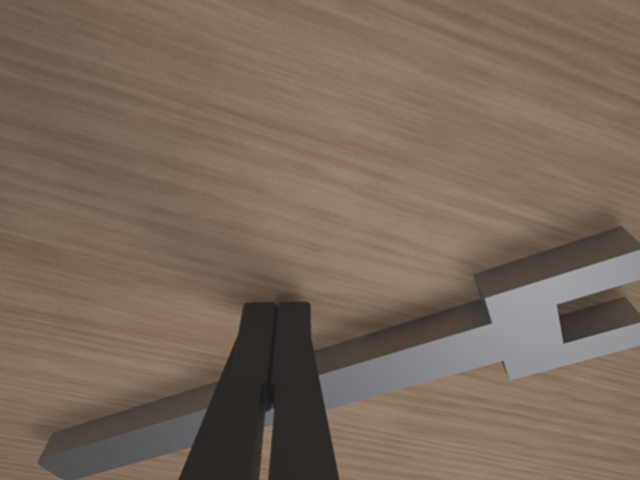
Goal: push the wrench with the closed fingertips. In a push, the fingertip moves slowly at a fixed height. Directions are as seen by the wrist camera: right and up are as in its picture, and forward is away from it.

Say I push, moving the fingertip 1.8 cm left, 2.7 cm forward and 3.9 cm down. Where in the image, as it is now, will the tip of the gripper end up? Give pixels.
(231, 420)

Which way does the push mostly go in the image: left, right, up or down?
down

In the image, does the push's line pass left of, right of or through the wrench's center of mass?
Left of it

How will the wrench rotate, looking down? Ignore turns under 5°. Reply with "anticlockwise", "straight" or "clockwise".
anticlockwise
